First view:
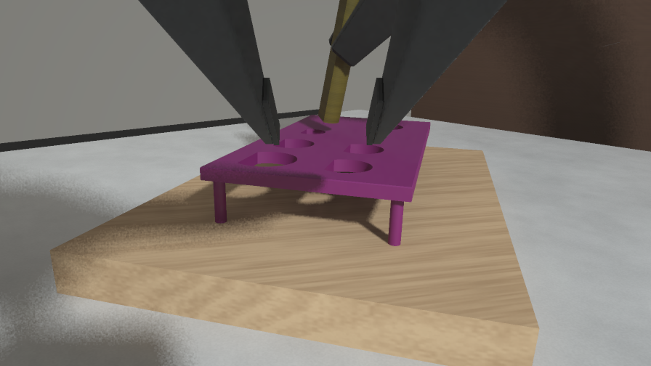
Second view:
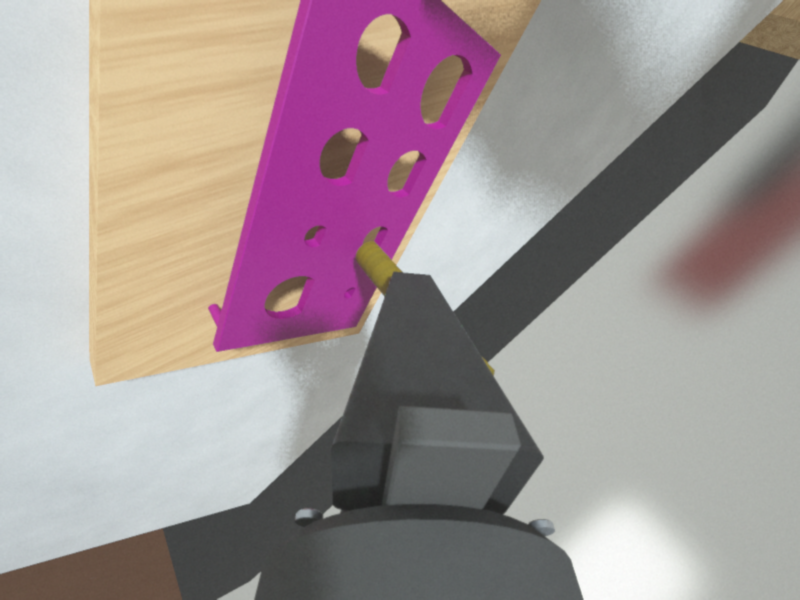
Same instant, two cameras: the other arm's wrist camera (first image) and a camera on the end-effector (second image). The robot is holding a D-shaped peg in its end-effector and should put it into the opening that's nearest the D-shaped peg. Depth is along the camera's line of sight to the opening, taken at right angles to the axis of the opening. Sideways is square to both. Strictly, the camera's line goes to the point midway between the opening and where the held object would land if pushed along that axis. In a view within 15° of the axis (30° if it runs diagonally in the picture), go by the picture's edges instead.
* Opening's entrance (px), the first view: (311, 131)
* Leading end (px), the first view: (327, 119)
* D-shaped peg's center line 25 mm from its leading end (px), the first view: (335, 76)
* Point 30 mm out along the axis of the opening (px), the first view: (312, 79)
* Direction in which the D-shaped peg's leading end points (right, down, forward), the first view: [-0.18, 0.88, 0.44]
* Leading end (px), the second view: (369, 254)
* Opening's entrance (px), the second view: (376, 239)
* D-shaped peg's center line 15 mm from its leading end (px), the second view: (382, 270)
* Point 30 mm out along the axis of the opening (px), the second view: (411, 276)
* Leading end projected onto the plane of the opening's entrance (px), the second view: (361, 245)
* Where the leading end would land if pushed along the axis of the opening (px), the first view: (326, 131)
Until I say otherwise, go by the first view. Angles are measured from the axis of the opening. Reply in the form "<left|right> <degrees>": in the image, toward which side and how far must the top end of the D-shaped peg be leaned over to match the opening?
left 9
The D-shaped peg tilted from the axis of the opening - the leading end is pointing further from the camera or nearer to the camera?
Further
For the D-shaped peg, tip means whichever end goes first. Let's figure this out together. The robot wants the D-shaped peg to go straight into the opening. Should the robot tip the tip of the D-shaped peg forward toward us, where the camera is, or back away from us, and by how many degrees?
Forward toward us, 9 degrees.
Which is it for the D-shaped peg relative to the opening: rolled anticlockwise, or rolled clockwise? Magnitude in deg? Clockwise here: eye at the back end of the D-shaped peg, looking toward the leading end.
32° anticlockwise
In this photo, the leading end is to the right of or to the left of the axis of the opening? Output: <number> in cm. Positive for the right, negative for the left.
0.88
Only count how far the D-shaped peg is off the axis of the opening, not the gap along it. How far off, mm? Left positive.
-8.8 mm
